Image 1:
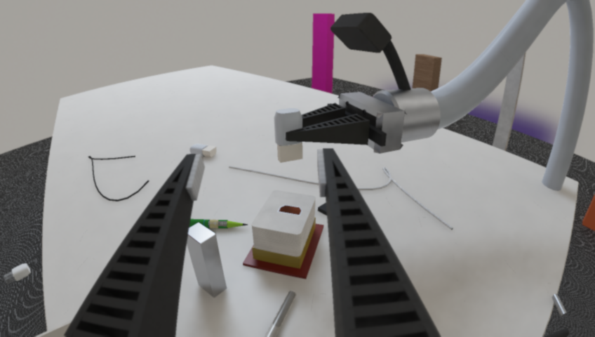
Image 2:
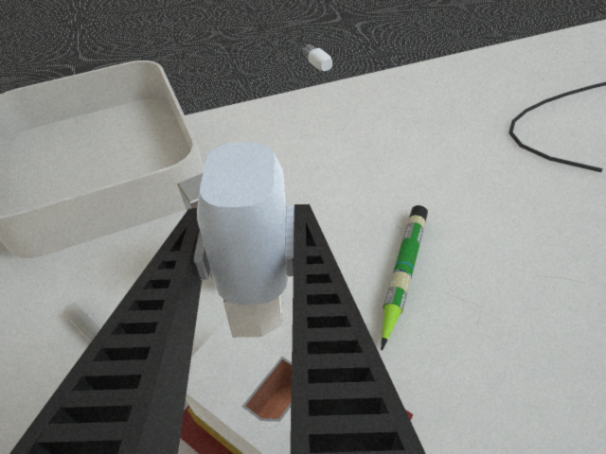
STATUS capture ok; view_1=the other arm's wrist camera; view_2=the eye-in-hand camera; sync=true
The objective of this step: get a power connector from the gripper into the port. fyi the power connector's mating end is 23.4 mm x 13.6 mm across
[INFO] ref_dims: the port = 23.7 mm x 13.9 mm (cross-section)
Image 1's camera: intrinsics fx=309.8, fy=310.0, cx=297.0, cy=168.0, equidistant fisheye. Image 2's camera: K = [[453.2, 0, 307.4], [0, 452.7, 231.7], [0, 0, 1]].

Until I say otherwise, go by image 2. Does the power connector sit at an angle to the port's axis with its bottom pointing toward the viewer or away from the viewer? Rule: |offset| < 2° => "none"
none
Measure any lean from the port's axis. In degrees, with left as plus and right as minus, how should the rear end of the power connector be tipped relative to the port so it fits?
+2°
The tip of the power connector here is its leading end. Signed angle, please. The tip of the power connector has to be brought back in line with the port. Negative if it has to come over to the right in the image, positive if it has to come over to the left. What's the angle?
-2°
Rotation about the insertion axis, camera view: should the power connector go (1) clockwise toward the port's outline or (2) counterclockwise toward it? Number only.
1
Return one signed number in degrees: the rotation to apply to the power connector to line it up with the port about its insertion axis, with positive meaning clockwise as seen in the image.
37
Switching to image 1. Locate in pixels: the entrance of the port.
(290, 209)
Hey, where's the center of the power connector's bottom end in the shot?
(289, 158)
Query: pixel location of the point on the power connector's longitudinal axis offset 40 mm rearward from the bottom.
(288, 120)
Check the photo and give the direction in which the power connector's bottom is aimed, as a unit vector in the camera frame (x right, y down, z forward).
[0.02, 0.90, 0.43]
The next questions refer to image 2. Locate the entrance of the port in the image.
(278, 391)
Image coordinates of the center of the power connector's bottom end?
(259, 302)
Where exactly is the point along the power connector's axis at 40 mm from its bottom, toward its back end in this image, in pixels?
(243, 203)
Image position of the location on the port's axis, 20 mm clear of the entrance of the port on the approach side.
(272, 368)
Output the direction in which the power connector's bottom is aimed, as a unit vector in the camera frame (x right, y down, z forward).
[0.01, 0.68, 0.73]
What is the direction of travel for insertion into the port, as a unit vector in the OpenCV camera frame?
[0.05, 0.67, 0.74]
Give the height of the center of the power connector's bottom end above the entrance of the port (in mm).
62.0 mm
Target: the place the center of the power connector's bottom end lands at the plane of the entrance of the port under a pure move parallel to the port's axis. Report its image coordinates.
(279, 389)
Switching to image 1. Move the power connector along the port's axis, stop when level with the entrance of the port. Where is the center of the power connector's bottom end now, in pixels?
(289, 209)
